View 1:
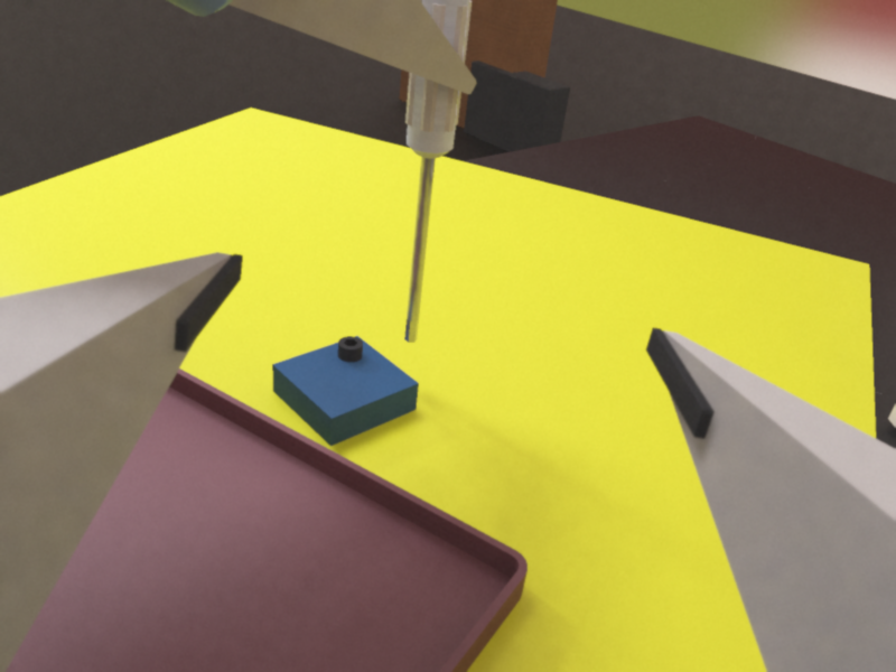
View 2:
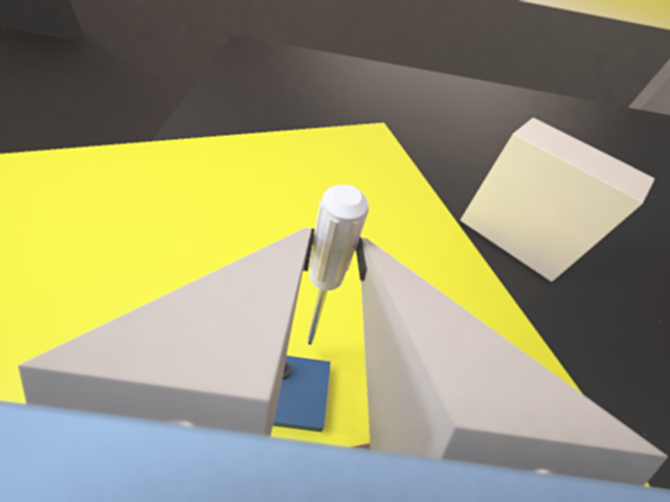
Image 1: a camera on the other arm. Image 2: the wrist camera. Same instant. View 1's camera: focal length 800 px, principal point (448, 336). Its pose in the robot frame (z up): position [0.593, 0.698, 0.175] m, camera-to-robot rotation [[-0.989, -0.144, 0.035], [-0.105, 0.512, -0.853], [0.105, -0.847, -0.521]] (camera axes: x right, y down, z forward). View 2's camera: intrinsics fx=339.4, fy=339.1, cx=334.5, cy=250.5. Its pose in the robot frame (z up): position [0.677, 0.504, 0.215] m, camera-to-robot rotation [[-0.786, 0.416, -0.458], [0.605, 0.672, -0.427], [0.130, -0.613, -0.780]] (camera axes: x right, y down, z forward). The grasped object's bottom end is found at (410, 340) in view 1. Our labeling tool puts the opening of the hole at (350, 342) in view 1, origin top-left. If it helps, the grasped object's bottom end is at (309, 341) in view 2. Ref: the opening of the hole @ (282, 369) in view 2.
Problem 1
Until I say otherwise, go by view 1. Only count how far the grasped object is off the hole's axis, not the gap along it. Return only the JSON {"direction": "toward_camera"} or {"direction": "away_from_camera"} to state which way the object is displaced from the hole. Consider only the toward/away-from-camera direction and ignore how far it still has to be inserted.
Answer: {"direction": "away_from_camera"}
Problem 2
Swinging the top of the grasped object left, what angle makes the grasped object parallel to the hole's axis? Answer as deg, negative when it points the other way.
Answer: 0
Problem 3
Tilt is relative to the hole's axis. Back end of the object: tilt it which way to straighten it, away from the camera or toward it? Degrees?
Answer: Away from the camera, 2°
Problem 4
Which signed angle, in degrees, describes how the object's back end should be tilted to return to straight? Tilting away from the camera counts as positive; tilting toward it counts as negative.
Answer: +2°
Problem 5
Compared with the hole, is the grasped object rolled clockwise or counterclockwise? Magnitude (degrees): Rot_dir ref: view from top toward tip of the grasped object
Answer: Unclear from this view: somewhere between 14° clockwise and 17° counterclockwise. A closer look or another angle would help.
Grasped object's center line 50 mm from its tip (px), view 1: (422, 220)
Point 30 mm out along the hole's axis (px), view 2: (283, 349)
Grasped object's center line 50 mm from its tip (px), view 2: (319, 304)
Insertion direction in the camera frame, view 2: [-0.13, 0.61, 0.78]
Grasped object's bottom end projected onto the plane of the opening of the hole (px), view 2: (309, 343)
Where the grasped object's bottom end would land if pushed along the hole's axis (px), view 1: (410, 345)
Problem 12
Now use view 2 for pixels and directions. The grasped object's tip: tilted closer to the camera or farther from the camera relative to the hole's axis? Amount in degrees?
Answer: Farther, 1°
